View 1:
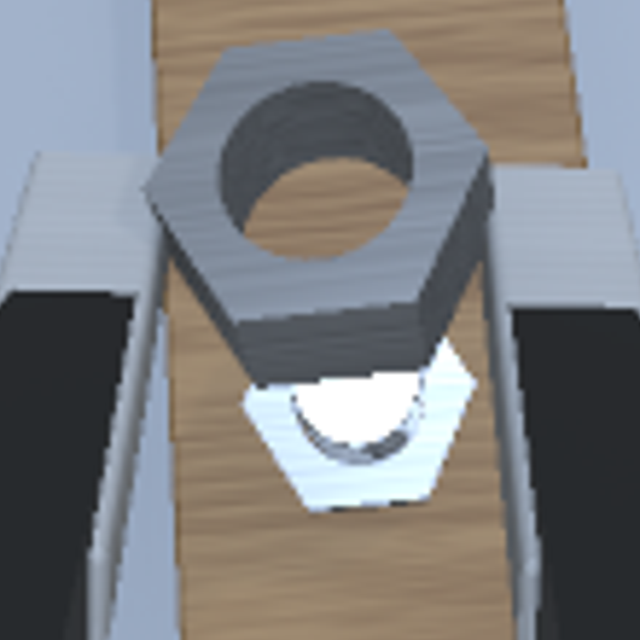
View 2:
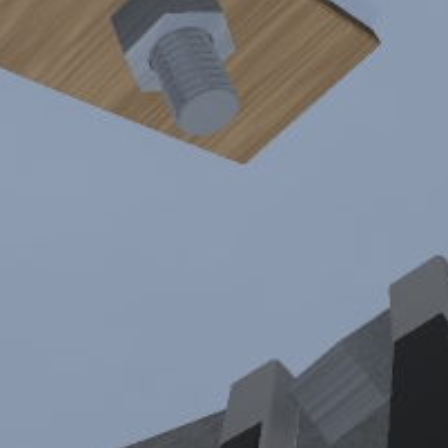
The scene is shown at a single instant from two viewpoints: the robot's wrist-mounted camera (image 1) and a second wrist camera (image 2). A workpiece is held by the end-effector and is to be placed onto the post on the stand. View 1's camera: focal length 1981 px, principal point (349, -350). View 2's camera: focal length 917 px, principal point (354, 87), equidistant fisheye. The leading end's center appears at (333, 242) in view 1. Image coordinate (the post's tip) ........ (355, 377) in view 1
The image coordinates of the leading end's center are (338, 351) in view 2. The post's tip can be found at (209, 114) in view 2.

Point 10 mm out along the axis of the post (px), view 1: (352, 365)
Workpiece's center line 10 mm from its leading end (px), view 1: (315, 169)
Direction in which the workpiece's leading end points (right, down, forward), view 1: [0.11, 0.68, 0.72]
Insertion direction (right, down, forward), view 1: [0.02, 0.43, 0.90]
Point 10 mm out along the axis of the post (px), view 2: (230, 158)
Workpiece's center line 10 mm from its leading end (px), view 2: (379, 403)
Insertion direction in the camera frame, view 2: [-0.43, -0.71, 0.56]
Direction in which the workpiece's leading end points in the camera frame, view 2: [-0.62, -0.73, 0.30]
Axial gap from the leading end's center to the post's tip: 47 mm
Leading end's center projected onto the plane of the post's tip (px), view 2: (224, 120)
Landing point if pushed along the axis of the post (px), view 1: (350, 328)
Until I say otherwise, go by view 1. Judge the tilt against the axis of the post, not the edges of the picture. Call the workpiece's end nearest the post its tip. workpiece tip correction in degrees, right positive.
-5.0
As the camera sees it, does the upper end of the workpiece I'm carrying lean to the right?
No
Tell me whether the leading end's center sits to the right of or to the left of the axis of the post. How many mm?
0 mm
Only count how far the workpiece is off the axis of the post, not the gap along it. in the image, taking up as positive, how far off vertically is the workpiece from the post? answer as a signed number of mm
+4 mm
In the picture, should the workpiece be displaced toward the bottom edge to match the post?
Yes
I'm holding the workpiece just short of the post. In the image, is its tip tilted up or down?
Down
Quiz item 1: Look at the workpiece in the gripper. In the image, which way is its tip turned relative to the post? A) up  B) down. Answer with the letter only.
B
